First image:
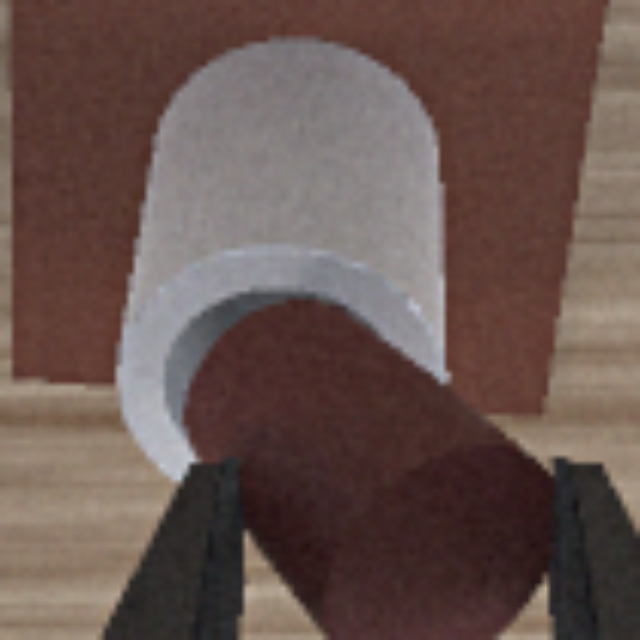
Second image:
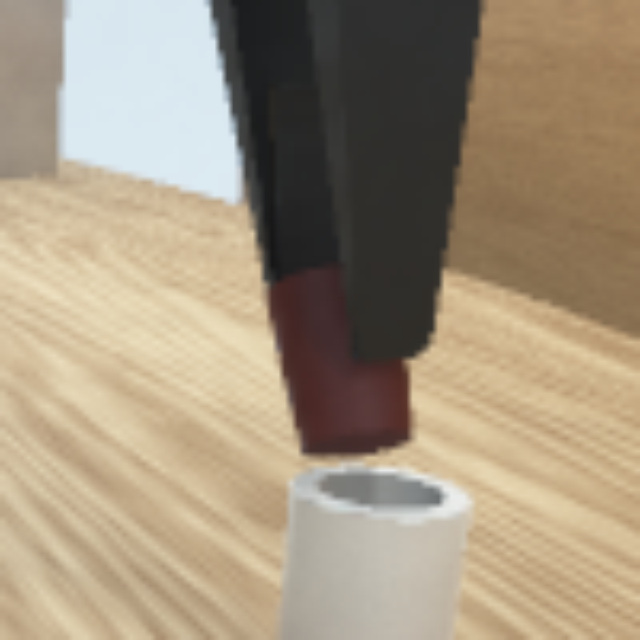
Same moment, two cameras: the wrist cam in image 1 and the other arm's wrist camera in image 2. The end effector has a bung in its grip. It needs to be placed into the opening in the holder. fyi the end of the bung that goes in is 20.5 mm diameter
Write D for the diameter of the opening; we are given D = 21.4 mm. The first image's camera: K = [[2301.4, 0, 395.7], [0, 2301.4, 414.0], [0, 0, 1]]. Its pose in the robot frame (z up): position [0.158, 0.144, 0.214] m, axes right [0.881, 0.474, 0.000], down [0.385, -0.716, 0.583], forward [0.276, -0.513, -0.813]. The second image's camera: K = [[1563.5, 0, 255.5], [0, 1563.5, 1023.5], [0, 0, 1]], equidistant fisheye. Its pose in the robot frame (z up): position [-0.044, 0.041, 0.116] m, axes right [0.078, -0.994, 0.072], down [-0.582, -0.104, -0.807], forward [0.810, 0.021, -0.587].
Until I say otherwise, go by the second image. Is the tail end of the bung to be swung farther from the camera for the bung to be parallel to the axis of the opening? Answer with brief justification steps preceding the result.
If it were straight, the bung would be seen about 76° from end-on
It's seen about 102° from end-on
Its tail end leans 102 - 76 = 26° farther from the camera, so its leading end points closer to the camera
Answer: no

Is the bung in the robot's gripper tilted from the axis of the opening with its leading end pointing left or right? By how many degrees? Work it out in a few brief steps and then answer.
Leading end at [357, 445]
20 mm back along its center line: [338, 329]
If it were straight, that would be at [369, 325]
The difference has a component of 32.1 px left
At about 6.32 px/mm, that's 32.1 / 6.32 = 5.1 mm
Its tail end leans asin(5.1 / 20) = 15° that way, so its leading end points right
Answer: right, 15°

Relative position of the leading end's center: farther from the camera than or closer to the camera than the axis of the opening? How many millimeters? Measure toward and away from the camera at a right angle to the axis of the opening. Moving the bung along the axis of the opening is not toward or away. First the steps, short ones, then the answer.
The second image: leading end at [357, 445], opening at [381, 489]
The first image: leading end at [278, 391], opening at [281, 388]
Let g be the gap along the axis, d the offset away from the second image's camera, and s the offset to the right in the second image
s ≈ -4.6 mm
In the second image it looks 6.8 mm out along the axis: 0.96 g + 0.28 d = 6.8
In the first image it looks -0.3 mm across the axis (right is positive): 0.91 d - 0.41 s = -0.3
Solving: g = 7.8 mm, d = -2.4 mm
Answer: closer, 2.4 mm
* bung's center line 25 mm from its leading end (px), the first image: [429, 547]
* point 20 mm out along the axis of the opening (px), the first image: [271, 526]
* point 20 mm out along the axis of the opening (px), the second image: [394, 372]
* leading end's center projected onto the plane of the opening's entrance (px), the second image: [353, 490]
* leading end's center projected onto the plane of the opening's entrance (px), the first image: [281, 341]
